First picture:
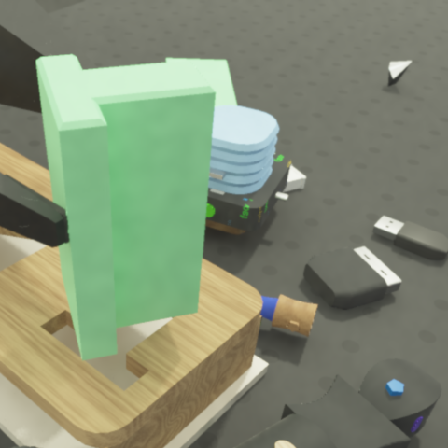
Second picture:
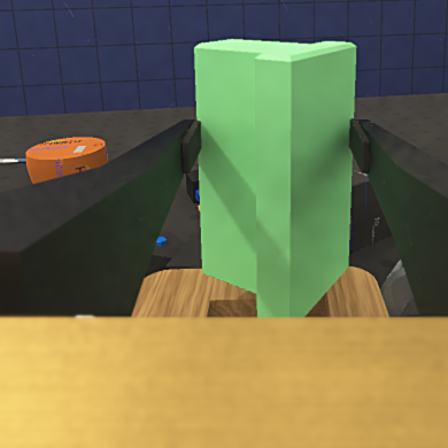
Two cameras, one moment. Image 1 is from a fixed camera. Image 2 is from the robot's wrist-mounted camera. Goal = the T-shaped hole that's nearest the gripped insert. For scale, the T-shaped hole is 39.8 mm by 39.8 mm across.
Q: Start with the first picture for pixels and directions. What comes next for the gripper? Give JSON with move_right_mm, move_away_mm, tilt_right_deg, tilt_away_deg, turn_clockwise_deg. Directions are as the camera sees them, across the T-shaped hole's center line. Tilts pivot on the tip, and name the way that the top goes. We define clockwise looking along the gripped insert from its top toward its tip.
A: {"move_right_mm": -2.5, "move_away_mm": 2.4, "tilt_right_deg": 1, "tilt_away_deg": 1, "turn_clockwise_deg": -32}
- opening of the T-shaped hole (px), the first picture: (124, 325)
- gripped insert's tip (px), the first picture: (131, 307)
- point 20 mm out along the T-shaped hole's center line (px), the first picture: (123, 280)
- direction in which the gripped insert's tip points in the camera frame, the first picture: [-0.02, 0.75, 0.66]
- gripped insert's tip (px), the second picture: (267, 280)
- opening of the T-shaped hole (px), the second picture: (268, 316)
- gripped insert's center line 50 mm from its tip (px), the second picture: (267, 131)
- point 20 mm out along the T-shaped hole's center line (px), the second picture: (266, 260)
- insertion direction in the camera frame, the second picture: [0.02, 0.98, 0.22]
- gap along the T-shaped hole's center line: 11 mm
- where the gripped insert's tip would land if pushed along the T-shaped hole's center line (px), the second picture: (268, 310)
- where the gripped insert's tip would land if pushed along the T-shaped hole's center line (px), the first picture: (131, 330)
